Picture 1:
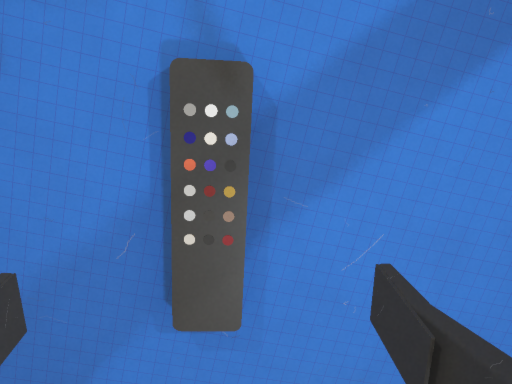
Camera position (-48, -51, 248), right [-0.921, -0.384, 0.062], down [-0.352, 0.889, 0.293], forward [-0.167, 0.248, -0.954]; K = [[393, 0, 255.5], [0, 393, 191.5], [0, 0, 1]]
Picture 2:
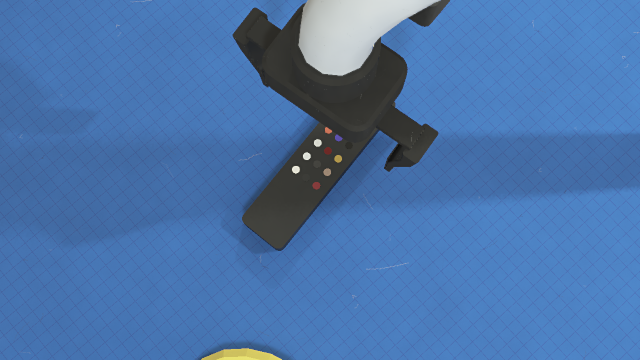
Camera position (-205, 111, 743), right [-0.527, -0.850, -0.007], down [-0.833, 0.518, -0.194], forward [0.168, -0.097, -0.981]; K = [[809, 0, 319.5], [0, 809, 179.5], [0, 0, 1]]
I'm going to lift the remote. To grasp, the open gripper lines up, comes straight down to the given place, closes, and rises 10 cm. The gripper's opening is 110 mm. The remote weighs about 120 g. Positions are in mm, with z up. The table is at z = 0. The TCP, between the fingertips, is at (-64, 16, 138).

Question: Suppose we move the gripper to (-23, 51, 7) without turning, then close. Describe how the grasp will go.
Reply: A finger hits the remote on the way in.
